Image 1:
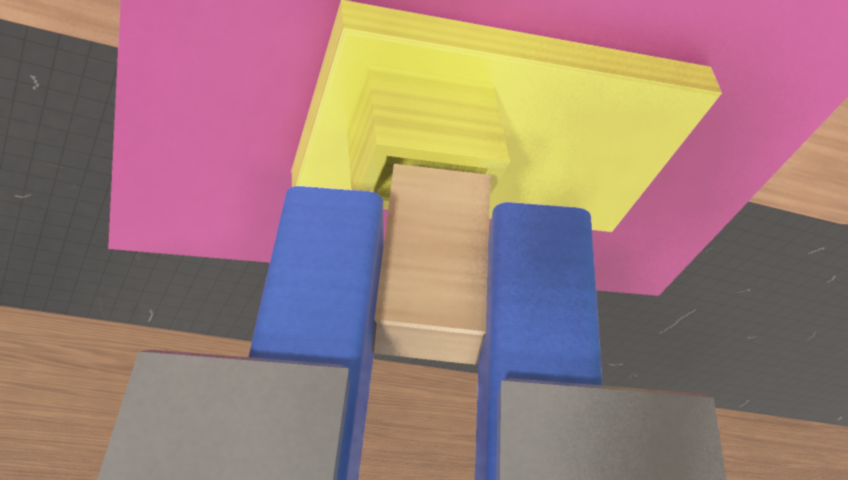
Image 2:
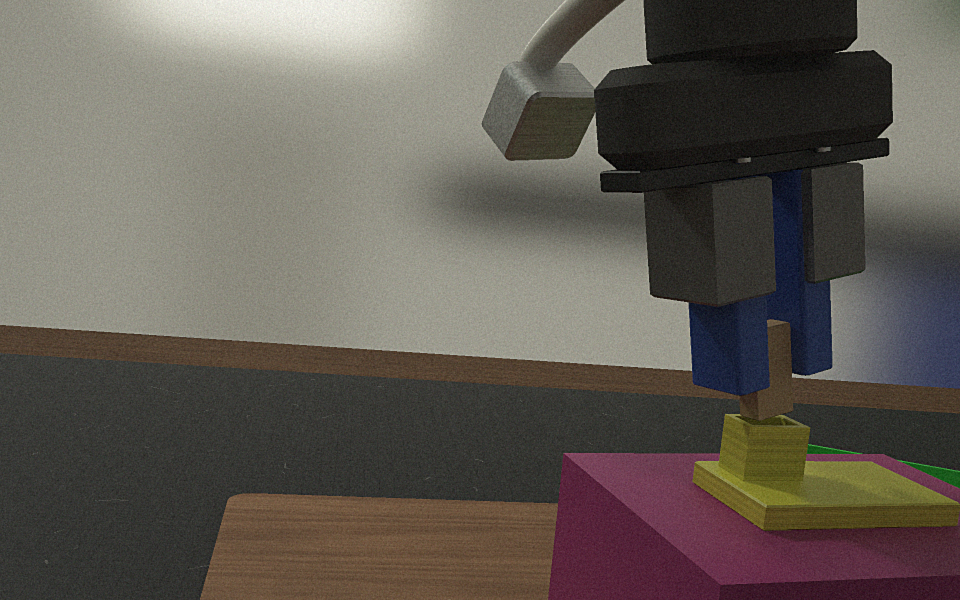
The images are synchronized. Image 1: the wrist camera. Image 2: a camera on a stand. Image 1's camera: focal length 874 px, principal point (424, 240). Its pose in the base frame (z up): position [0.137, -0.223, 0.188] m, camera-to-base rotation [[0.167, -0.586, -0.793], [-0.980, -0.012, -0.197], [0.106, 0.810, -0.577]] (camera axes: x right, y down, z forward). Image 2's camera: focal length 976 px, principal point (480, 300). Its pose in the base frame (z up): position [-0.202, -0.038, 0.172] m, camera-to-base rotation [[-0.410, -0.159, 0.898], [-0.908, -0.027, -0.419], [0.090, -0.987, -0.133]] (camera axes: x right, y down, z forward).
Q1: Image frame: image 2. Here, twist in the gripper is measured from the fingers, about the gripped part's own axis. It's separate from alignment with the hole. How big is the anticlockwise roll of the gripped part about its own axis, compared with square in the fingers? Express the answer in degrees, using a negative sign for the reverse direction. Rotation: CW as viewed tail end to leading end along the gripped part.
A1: -3

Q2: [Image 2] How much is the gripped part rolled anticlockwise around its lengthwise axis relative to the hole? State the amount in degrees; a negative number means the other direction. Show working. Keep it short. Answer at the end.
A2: Across its leading end, its midline runs from (749, 418) to (783, 408)
Matched to the hole, that would run from (746, 417) to (787, 409)
So it's rolled about 12° anticlockwise
Final answer: 12

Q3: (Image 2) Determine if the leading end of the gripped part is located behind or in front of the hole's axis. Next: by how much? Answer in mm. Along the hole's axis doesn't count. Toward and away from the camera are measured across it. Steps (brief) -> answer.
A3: Image 2: leading end at (766, 413), hole at (767, 420)
Image 1: leading end at (439, 185), hole at (429, 184)
Let g be the gap along the axis, d the offset away from image 2's camera, and s the offset to the right in image 2
s ≈ -0.4 mm
In image 2 it looks 2.1 mm out along the axis: 0.98 g + 0.22 d = 2.1
In image 1 it looks 1.5 mm across the axis (right is positive): 0.84 d + 0.54 s = 1.5
Solving: g = 1.7 mm, d = 2.0 mm
Final answer: 2.0 mm behind

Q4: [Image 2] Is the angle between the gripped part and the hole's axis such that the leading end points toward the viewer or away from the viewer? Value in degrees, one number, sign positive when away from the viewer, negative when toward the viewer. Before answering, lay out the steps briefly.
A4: Leading end at (766, 413)
10 mm back along its center line: (765, 383)
If it were straight, that would be at (770, 383)
The difference has a component of 0.6 px toward the viewer
At about 0.58 px/mm, that's 0.6 / 0.58 = 1.0 mm
Its tail end leans asin(1.0 / 10) = 6° that way, so its leading end points away from the viewer
Final answer: 6

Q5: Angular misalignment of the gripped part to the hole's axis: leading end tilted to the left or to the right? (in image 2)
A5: right

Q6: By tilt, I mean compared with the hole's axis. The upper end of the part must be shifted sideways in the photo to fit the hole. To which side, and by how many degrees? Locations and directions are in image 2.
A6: Right, 9°
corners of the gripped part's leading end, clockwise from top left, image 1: (394, 162), (490, 173), (482, 208), (390, 197)
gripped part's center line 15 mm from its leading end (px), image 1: (433, 261)
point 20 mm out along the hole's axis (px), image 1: (445, 290)
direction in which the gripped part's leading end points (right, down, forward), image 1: [0.07, -0.77, 0.63]
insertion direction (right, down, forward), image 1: [-0.11, -0.81, 0.58]
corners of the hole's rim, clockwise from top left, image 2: (736, 416), (780, 416), (798, 425), (752, 424)
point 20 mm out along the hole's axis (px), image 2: (775, 359)
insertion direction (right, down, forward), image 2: [-0.09, 0.99, 0.13]
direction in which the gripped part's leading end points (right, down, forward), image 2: [0.09, 0.98, 0.18]
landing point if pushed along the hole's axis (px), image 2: (766, 419)
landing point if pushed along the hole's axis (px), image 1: (438, 177)

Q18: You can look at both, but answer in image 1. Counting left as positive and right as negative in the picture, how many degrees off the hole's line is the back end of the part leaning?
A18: 10°

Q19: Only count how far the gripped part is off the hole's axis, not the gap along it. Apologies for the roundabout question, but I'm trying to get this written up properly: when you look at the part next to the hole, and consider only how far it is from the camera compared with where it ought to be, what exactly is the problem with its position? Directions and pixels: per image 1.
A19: It's too close to the camera

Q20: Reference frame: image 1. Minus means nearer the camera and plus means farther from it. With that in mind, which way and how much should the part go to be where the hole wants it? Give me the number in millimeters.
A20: +1.4 mm
